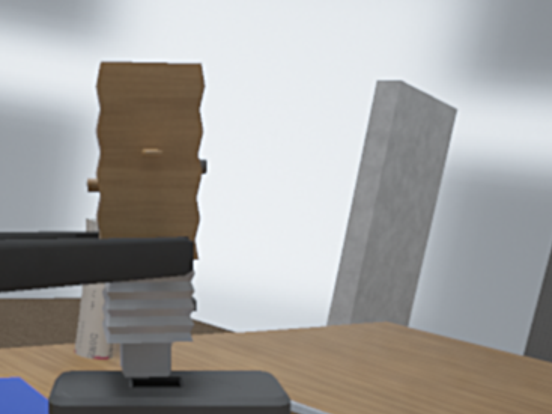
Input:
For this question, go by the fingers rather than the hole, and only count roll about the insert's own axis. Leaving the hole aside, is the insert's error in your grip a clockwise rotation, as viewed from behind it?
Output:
Yes
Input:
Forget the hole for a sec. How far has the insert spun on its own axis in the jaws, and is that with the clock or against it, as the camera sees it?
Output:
17 degrees with the clock
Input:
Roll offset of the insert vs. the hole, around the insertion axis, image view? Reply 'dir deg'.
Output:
ccw 6
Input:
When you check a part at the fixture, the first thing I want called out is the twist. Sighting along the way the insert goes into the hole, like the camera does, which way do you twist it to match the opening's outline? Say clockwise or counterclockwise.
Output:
clockwise
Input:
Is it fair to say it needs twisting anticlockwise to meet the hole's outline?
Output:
No
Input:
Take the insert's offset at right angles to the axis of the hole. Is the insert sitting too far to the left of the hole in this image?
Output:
Yes
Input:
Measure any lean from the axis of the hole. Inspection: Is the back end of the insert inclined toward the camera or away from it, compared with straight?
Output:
The back end is inclined 3° toward the camera.
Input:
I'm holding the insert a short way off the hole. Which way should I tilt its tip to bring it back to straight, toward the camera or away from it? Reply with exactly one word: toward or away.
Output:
toward
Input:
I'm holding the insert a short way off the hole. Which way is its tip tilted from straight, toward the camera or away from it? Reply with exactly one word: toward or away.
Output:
away
